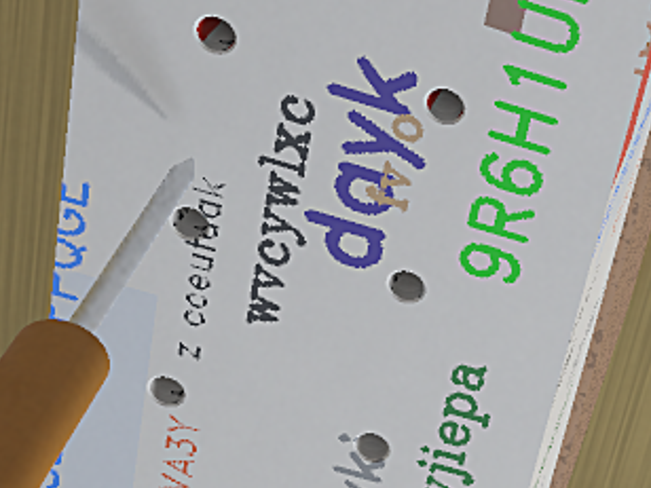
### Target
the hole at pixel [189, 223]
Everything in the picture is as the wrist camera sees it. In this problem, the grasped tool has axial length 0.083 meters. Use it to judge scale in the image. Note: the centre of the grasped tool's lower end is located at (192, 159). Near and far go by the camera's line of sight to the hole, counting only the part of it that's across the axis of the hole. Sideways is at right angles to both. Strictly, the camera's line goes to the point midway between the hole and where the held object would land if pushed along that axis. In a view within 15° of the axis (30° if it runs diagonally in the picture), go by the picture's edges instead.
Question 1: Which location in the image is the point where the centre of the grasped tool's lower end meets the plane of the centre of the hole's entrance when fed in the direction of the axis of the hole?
(200, 149)
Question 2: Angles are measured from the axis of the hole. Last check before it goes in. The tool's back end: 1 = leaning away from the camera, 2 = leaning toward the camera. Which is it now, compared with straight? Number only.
2
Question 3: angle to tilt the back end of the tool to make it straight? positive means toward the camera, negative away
-4°
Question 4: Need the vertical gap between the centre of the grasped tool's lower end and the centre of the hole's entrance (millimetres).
1.8 mm
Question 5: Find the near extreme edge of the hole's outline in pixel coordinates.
(198, 212)
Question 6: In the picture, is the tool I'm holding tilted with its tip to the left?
Yes
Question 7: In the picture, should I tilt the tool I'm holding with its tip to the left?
No
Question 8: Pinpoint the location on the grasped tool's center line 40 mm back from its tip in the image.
(8, 438)
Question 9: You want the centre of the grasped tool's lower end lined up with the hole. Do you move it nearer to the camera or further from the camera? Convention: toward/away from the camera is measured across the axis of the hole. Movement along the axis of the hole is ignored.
Further
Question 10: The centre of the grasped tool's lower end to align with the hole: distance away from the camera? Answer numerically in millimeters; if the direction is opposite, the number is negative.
6.9
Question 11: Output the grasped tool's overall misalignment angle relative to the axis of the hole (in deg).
5 degrees
